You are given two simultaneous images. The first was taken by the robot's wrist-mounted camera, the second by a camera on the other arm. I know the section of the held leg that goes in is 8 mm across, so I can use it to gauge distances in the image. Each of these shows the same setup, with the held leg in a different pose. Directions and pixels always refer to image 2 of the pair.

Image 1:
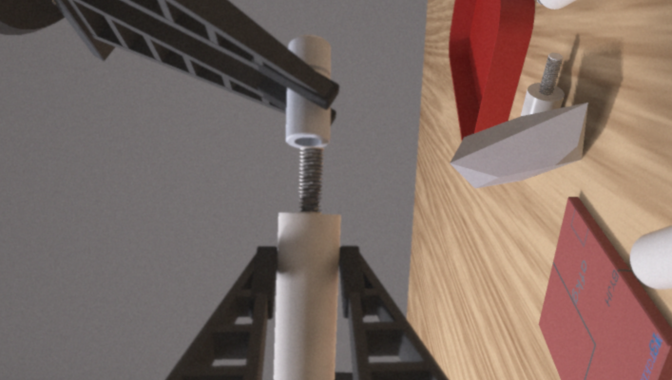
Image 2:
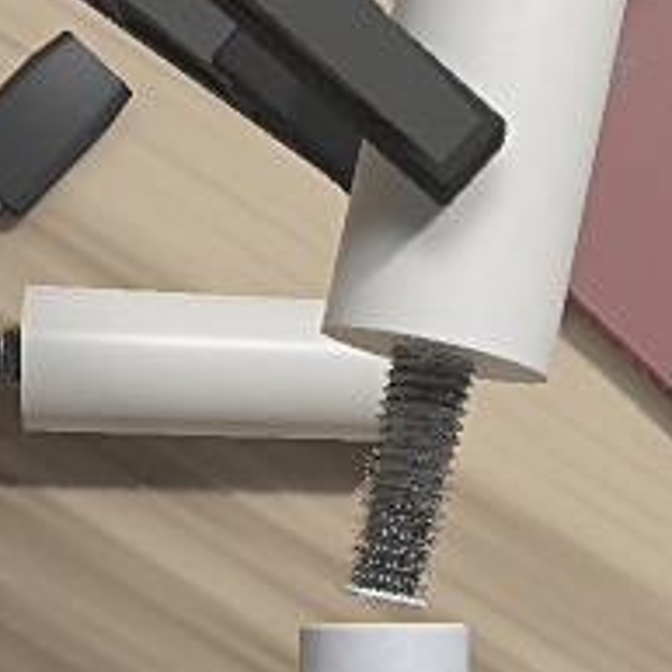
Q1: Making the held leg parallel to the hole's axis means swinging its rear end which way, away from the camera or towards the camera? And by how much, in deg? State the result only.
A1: 1° away

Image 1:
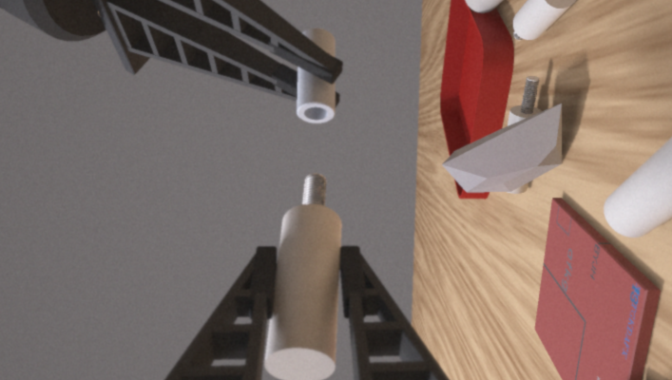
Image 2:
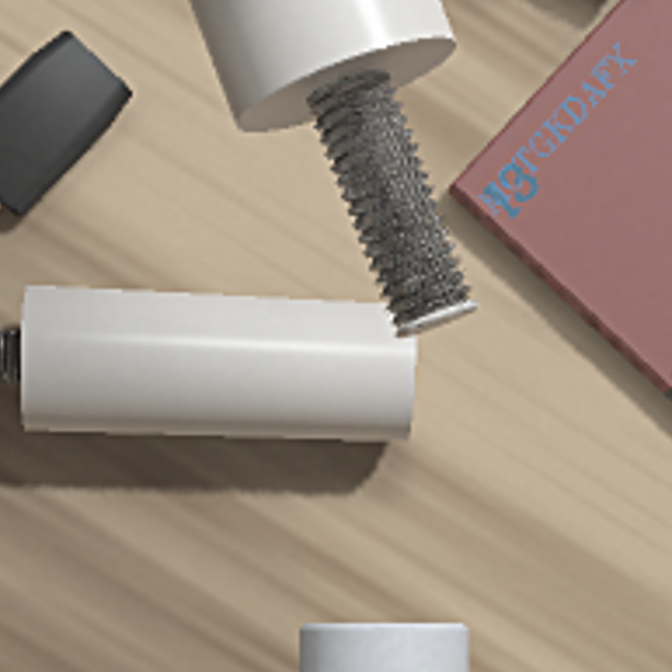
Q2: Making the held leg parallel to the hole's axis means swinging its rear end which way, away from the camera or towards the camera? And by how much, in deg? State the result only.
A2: 4° away

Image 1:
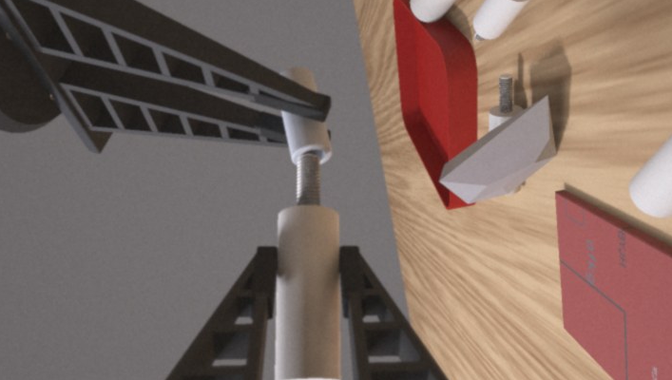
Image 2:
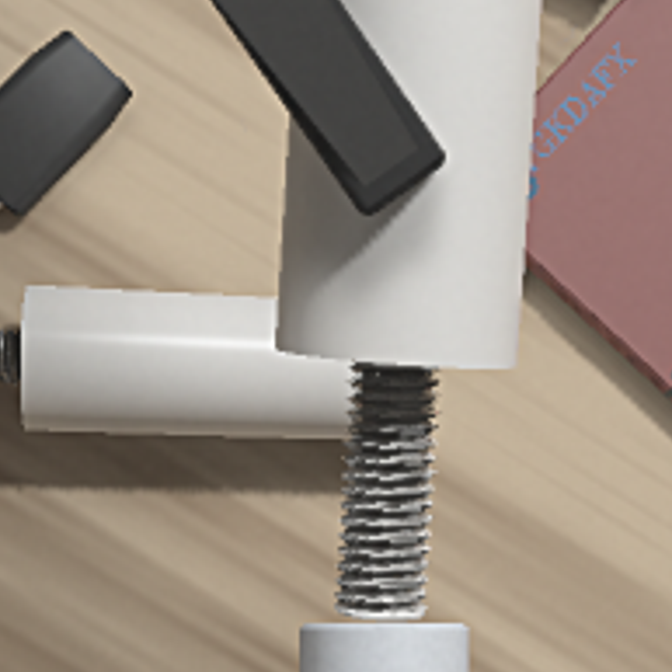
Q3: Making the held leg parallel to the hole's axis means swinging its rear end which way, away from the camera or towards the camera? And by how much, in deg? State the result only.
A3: 11° away

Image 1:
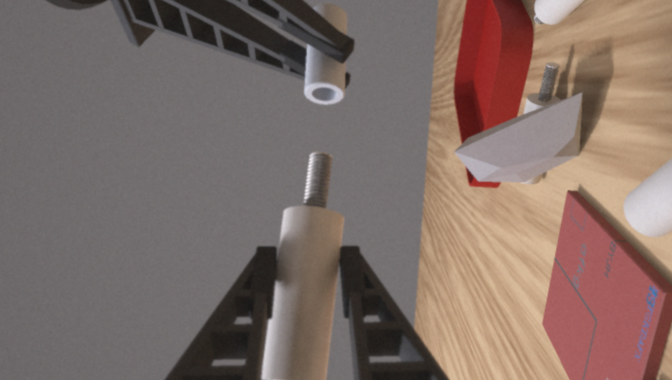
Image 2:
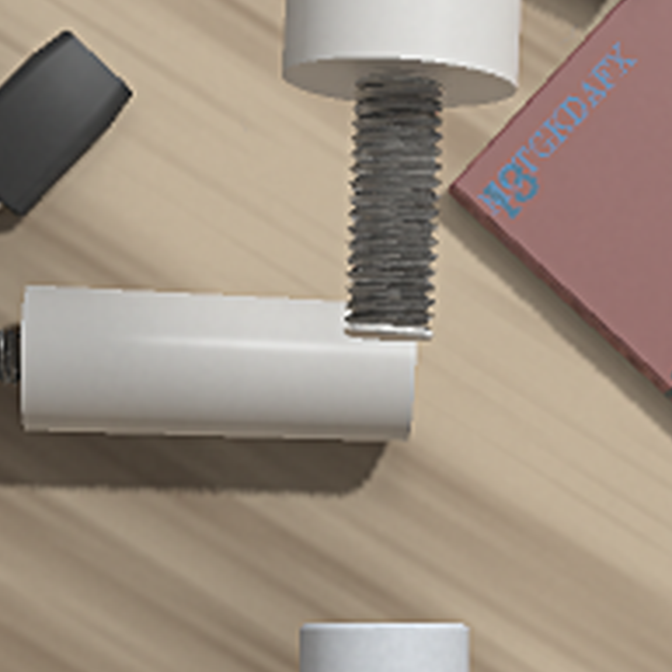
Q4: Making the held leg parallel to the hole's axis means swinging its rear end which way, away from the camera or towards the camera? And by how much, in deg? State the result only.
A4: 4° away
